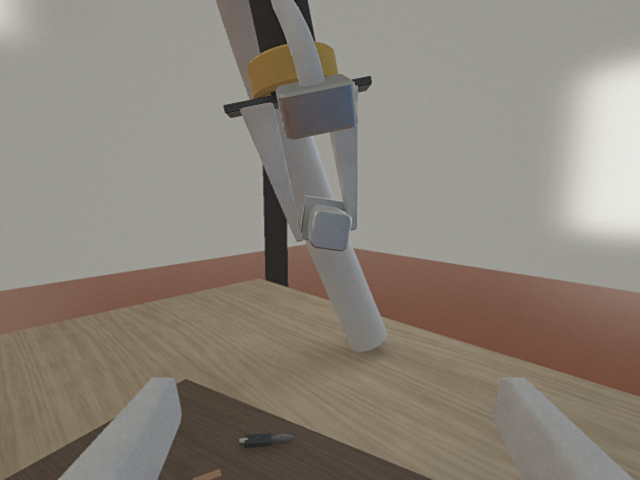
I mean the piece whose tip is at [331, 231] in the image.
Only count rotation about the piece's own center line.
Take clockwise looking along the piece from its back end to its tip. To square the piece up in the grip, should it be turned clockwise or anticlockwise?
Clockwise
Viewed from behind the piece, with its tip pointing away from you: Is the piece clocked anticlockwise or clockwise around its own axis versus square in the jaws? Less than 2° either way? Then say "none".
Anticlockwise
